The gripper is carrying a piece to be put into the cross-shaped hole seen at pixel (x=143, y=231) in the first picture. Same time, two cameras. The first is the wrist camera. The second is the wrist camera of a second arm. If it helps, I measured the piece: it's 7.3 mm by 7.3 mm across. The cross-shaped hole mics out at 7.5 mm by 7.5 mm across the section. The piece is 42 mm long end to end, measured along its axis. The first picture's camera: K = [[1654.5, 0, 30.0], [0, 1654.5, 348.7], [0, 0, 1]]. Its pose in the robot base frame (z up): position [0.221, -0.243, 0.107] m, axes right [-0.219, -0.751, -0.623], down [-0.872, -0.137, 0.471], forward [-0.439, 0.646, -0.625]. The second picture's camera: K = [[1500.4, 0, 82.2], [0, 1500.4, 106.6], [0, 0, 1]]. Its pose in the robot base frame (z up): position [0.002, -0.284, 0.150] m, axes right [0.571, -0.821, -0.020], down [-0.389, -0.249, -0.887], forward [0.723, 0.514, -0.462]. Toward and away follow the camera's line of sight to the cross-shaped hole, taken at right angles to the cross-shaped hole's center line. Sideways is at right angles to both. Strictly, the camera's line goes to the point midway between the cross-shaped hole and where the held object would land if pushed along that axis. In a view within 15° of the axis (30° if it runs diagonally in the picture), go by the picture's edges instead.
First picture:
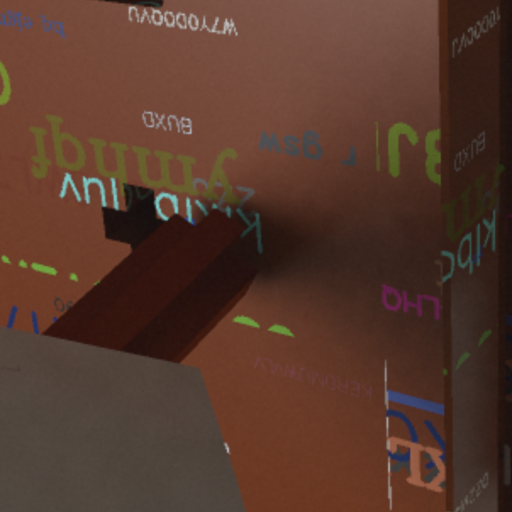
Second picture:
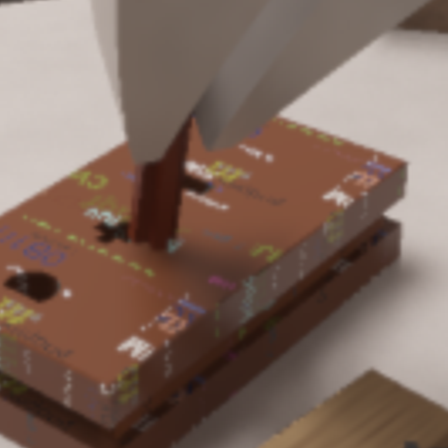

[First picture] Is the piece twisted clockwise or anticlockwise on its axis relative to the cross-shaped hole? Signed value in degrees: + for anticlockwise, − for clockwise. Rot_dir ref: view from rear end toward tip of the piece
-30.2

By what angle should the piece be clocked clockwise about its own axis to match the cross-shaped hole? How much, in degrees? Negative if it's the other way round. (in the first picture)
-30.2
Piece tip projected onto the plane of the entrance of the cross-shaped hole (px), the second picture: [152, 246]
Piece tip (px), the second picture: [152, 236]

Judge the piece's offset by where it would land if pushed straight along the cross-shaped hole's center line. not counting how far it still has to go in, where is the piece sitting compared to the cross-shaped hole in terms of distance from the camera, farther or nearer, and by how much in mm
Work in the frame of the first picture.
nearer, 5.8 mm

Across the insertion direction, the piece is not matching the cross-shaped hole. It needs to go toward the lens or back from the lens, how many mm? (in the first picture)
Back from the lens, 5.8 mm.
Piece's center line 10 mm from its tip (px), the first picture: [142, 320]

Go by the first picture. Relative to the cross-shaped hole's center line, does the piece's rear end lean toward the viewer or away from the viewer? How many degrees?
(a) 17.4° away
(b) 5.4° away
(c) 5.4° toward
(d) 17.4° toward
c

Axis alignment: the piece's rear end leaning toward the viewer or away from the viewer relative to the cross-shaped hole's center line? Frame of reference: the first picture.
Toward
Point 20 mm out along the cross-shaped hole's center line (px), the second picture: [114, 123]

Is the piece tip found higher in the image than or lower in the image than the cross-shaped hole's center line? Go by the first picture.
Lower
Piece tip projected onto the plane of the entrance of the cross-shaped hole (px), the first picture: [223, 243]
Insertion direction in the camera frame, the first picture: [0.62, -0.47, 0.62]
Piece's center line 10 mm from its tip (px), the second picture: [158, 184]
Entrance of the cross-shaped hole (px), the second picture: [115, 232]
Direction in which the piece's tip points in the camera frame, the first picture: [0.53, -0.49, 0.69]
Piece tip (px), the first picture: [210, 253]
